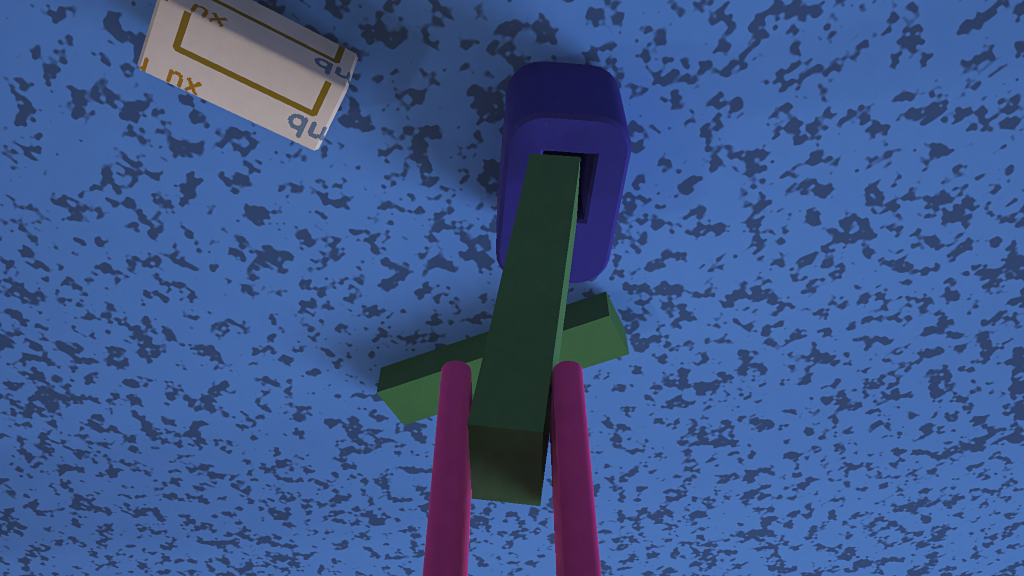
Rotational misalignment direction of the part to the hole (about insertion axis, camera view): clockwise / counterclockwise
counterclockwise

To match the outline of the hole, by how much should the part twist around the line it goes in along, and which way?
Clockwise, 5°.

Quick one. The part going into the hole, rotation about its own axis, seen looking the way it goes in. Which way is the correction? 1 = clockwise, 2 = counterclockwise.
1

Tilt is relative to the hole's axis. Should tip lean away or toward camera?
toward

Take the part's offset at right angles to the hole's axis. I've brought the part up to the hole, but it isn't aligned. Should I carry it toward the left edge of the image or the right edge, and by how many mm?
The right edge, 2 mm

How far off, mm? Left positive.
2 mm

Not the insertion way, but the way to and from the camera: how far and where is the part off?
5 mm too close to the camera

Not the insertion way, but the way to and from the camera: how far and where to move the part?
5 mm farther from the camera

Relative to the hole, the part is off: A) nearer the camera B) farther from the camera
A

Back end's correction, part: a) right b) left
a

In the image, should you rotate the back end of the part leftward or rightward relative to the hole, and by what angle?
Rightward, 7°
